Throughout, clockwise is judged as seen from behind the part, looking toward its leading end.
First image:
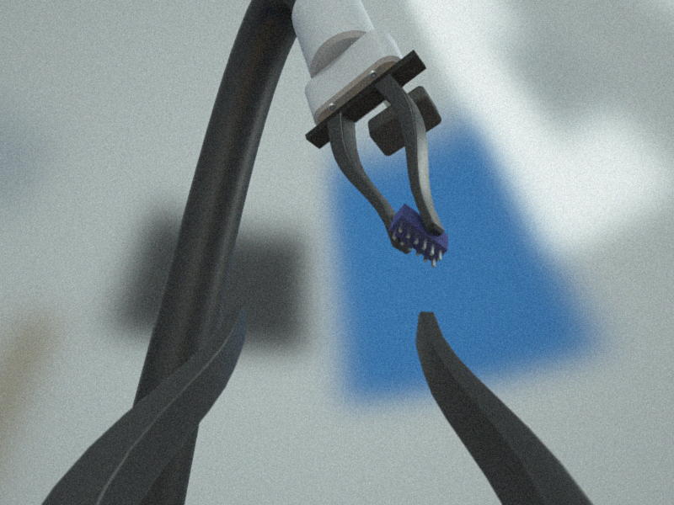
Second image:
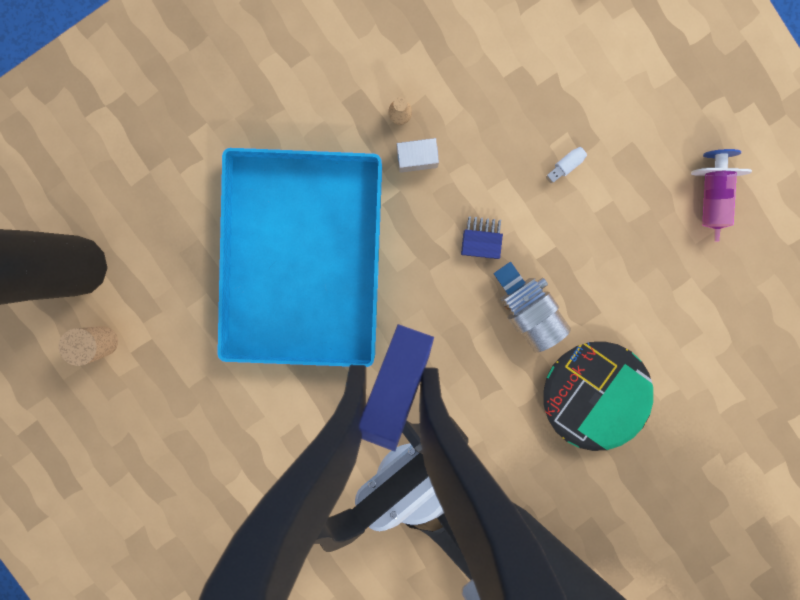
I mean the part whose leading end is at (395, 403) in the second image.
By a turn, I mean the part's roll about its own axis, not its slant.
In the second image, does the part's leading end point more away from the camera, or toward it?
Away

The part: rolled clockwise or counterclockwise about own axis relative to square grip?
Clockwise
